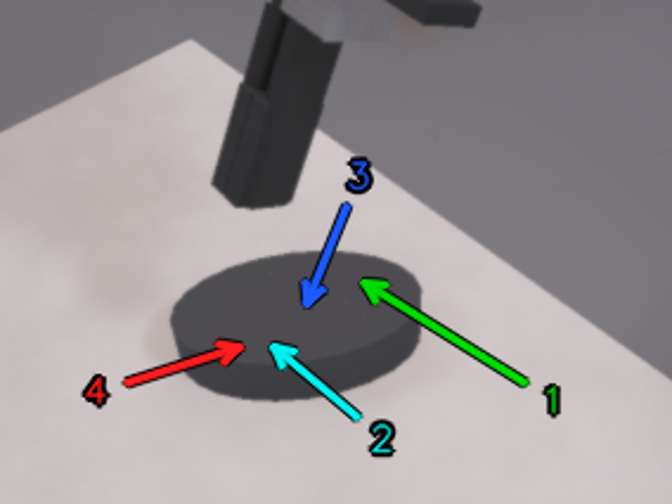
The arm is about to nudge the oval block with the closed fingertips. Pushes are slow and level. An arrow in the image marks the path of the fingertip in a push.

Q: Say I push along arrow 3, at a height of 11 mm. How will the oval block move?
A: It slides along with almost no turn.

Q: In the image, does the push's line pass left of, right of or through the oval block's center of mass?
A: Through it

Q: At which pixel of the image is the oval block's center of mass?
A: (299, 323)

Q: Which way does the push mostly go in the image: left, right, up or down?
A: down
